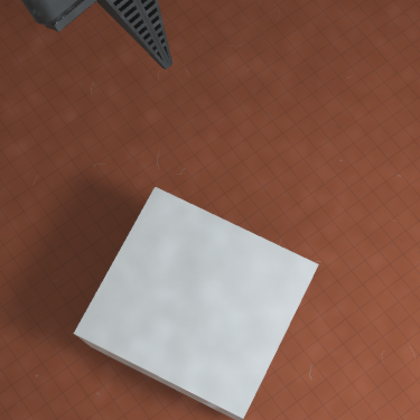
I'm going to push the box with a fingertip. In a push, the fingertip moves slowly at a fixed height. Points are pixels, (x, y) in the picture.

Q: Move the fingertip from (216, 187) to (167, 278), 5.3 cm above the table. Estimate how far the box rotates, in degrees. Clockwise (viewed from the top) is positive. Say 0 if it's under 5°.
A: -23
